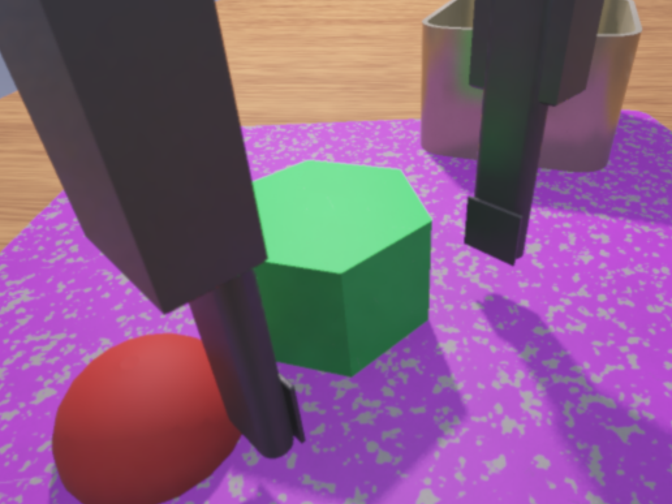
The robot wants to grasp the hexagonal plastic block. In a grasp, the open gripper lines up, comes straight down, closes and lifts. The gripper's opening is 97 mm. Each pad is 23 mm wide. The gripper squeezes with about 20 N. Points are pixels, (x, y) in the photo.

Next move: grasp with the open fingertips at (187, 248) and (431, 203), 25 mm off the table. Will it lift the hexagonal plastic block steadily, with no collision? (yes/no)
yes
